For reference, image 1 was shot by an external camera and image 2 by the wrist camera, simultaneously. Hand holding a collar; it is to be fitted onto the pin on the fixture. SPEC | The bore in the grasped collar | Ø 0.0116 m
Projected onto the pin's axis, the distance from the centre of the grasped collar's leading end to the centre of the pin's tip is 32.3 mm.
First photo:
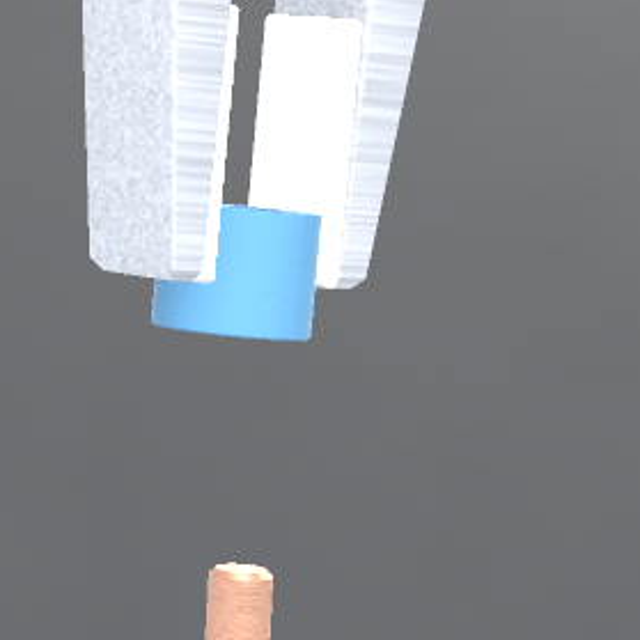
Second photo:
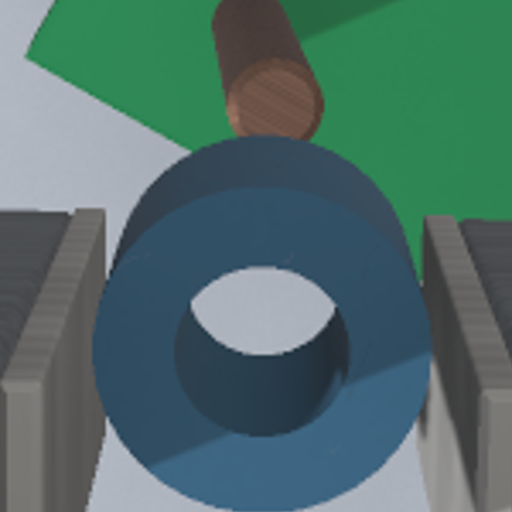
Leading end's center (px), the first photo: (230, 331)
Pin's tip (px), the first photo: (240, 568)
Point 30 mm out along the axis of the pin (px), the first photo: (251, 354)
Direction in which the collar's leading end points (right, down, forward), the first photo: [-0.09, 1.00, 0.01]
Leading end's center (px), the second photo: (263, 280)
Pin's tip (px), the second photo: (276, 108)
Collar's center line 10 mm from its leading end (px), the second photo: (262, 319)
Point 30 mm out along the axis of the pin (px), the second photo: (300, 183)
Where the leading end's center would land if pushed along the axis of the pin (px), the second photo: (244, 182)
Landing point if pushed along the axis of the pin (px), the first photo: (219, 558)
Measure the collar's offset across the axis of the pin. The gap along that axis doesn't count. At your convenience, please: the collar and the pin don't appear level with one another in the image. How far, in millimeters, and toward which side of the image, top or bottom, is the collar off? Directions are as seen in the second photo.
Toward the bottom, 7 mm
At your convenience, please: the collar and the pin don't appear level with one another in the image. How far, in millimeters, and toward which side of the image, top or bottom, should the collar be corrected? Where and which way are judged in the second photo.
Toward the top, 7 mm
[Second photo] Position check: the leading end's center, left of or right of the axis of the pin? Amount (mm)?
3 mm left
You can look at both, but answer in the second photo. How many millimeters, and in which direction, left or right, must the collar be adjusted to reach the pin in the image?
3 mm, right
